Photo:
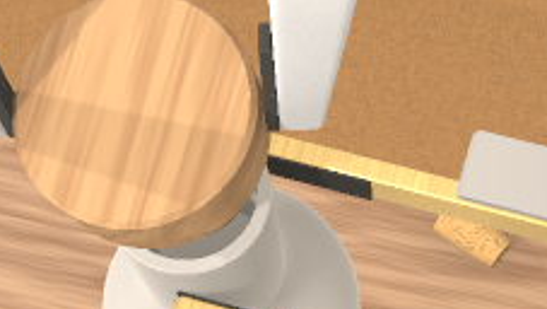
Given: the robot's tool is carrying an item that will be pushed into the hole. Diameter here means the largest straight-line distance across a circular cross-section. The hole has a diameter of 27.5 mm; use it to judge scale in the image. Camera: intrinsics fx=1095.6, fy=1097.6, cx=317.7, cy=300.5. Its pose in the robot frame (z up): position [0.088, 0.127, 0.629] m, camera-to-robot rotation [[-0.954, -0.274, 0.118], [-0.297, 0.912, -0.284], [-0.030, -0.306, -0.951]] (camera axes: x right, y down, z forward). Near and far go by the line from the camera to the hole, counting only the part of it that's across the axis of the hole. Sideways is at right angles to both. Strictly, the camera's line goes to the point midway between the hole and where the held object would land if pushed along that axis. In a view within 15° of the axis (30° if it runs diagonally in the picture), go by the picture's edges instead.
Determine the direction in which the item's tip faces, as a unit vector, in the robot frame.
[-0.02, -0.17, -0.99]
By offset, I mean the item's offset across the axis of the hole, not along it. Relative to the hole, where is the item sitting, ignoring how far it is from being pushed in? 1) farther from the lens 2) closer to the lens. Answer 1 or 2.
2
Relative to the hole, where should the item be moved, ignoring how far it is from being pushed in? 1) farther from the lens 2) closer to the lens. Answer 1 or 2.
1
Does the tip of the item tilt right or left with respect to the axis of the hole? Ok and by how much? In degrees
Right, 6°
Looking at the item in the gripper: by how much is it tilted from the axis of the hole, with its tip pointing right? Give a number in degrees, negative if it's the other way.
6
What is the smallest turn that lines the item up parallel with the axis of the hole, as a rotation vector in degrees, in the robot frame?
[8, -1, 0]
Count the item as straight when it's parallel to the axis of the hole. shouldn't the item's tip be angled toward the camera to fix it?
yes
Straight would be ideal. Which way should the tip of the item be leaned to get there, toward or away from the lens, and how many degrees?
Toward the lens, 5°
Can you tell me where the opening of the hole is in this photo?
(187, 193)
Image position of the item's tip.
(193, 182)
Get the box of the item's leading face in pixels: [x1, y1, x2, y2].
[138, 128, 248, 237]
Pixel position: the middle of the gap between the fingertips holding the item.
(145, 122)
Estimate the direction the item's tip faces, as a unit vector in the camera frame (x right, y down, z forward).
[0.10, 0.16, 0.98]
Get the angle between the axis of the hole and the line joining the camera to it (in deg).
23°
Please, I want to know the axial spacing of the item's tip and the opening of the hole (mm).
6.4 mm
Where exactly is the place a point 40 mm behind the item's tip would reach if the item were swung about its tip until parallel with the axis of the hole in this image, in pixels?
(157, 84)
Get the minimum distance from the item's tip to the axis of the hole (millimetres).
2.0 mm
